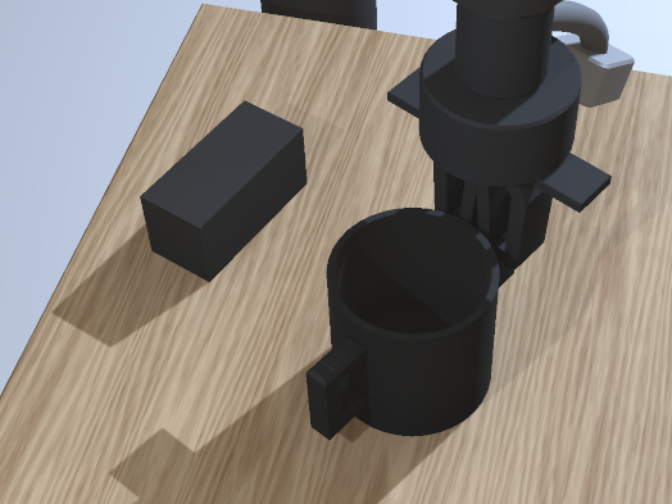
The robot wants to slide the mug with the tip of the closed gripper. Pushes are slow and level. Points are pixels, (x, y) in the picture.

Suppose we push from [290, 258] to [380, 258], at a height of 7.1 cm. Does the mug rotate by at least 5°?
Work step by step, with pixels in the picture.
In the picture, it goes mostly right.
The center of mass is at [404, 338]. Projected to the push's height, it's at [404, 287].
The push's line passes above the center of mass.
Pushing right, above the center of mass, turns it clockwise.
Answer: Yes
